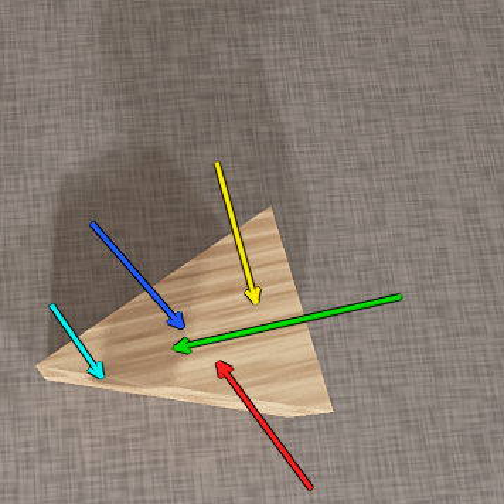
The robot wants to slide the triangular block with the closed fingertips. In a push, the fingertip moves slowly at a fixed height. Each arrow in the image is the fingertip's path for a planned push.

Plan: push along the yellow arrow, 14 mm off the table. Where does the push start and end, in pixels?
From (217, 163) to (255, 301)

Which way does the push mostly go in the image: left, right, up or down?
down

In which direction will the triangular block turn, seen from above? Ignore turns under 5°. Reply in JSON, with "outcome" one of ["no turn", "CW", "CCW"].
{"outcome": "CW"}
